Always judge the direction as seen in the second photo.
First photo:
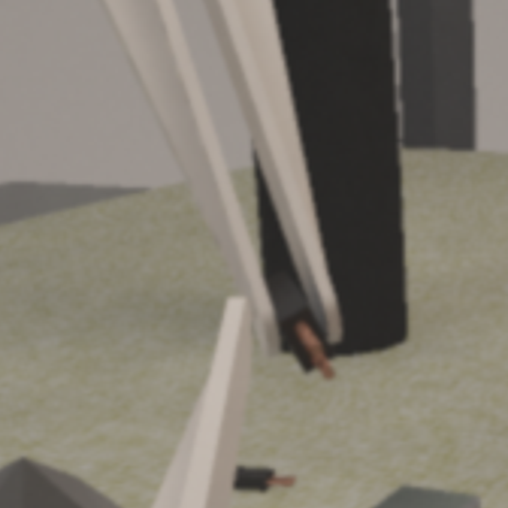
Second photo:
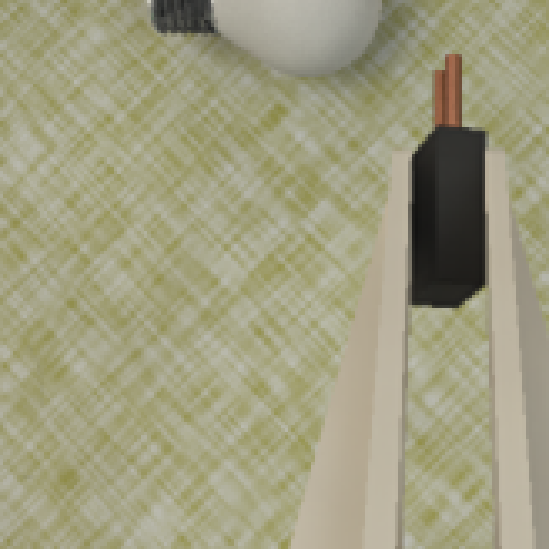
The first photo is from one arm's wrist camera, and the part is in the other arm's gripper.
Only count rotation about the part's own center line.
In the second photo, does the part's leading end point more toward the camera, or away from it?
Away
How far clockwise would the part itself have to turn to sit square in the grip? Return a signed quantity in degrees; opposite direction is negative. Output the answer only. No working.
-17.3
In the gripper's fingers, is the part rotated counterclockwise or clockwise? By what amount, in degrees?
17.3° clockwise
